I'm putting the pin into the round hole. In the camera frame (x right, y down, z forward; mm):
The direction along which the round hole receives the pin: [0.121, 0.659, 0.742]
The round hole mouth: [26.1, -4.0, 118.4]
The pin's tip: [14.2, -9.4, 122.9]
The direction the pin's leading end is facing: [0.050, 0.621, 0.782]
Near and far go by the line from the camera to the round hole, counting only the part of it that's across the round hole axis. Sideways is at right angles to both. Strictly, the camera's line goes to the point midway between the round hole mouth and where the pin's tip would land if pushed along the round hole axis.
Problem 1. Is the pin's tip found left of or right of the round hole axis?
Left
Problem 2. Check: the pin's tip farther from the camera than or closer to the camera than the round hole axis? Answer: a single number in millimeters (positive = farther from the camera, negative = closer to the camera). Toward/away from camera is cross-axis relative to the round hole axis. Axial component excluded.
+5.7
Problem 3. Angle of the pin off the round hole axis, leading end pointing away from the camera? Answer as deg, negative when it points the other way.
+3
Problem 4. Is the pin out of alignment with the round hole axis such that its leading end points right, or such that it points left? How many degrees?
4° left
